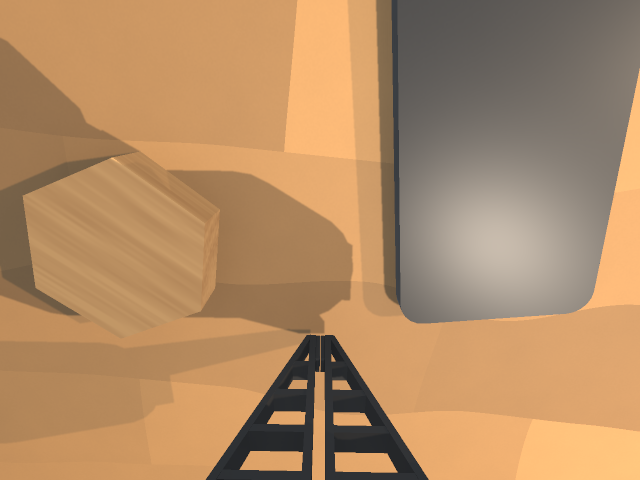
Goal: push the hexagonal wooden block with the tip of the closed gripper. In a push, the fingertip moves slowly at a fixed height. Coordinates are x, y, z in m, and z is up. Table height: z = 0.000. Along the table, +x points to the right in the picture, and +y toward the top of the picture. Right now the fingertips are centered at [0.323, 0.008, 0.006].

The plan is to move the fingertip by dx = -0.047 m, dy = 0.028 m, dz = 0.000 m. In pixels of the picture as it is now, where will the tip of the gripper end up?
[192, 274]

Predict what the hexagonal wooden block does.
It slides along with almost no turn.
